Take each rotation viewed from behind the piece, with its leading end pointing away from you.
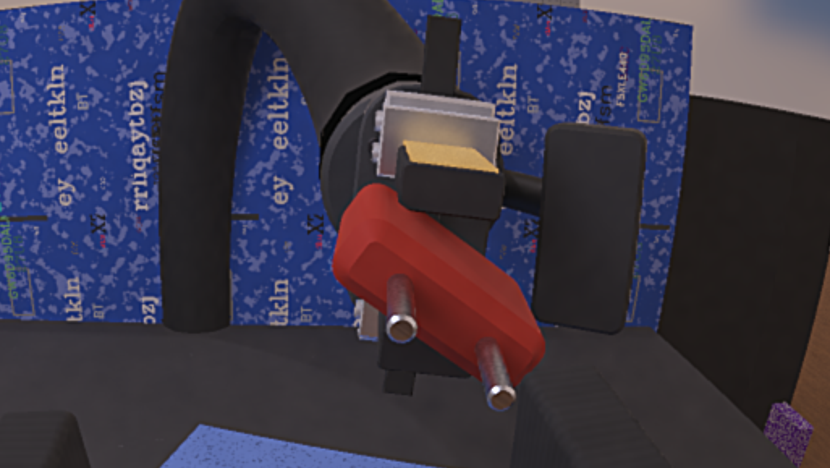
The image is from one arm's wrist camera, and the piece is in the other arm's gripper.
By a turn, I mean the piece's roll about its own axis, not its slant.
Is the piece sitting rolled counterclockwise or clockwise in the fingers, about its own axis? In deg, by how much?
29.7° counterclockwise
